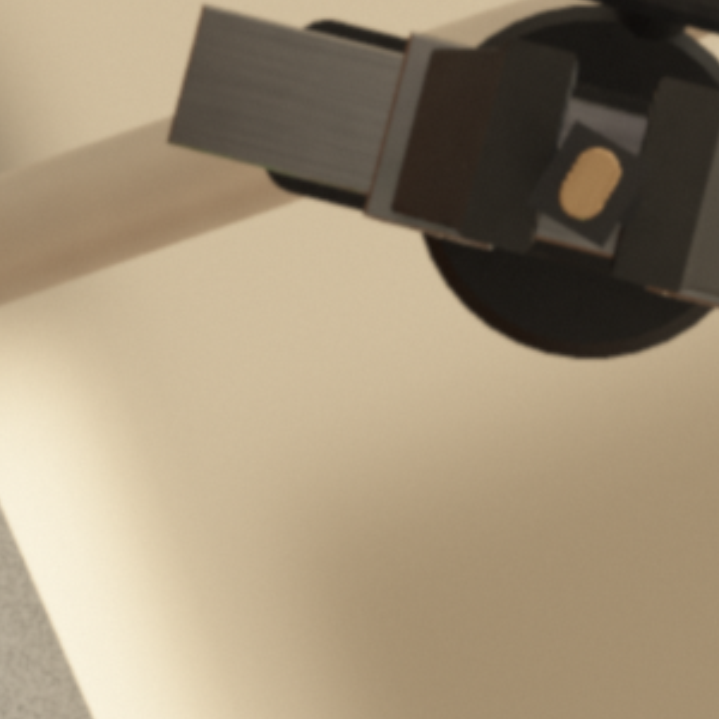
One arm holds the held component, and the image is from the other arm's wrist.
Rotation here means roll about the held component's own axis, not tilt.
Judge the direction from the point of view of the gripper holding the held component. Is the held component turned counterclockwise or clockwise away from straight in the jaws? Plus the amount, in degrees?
16 degrees counterclockwise
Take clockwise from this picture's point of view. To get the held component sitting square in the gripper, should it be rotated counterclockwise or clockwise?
counterclockwise
